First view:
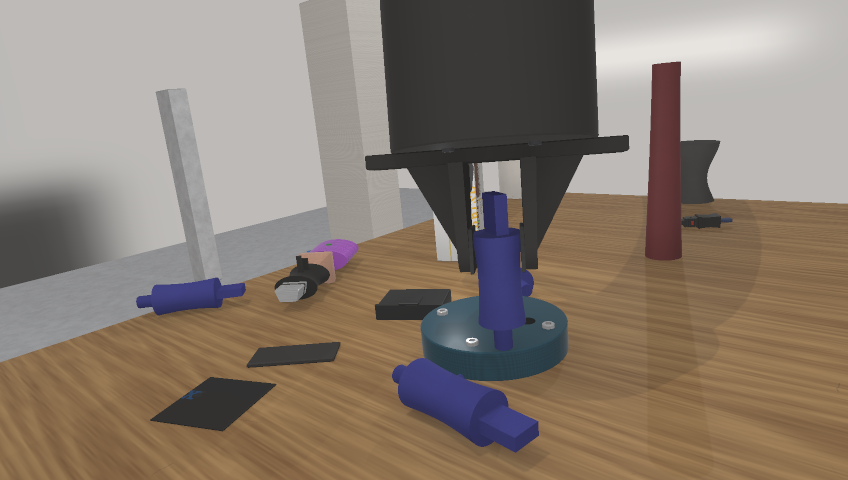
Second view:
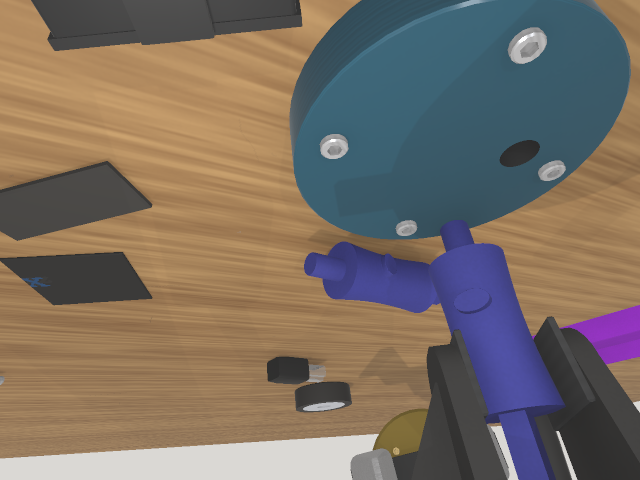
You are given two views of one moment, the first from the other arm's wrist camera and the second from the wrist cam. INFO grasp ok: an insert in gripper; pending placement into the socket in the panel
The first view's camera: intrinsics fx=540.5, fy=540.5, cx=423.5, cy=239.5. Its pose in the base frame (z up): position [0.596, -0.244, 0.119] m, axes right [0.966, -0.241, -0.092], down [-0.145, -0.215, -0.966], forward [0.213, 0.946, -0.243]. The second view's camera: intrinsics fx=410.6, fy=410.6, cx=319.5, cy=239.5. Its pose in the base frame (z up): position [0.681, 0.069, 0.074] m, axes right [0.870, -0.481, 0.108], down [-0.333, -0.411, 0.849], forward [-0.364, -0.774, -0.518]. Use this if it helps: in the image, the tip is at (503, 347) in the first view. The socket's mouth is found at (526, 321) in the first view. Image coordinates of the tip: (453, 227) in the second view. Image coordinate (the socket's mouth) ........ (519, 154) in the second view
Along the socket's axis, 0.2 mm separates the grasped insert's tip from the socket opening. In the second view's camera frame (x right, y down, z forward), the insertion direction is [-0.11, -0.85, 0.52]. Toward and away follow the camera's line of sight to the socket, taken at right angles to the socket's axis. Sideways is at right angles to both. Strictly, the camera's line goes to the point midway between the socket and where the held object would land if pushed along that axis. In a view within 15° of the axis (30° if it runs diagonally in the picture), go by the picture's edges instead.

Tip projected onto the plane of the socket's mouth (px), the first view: (503, 347)
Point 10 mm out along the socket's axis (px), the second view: (536, 188)
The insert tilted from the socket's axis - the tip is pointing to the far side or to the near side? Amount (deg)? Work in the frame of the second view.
Far side, 1.4 degrees
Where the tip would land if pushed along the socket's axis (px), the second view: (453, 226)
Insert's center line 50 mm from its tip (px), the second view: (514, 410)
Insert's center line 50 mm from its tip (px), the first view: (496, 234)
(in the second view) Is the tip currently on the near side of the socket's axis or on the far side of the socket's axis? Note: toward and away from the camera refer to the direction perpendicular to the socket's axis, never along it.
Far side
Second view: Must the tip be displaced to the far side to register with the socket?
No
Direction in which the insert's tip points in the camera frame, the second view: [-0.10, -0.84, 0.54]
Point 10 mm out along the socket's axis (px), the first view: (525, 301)
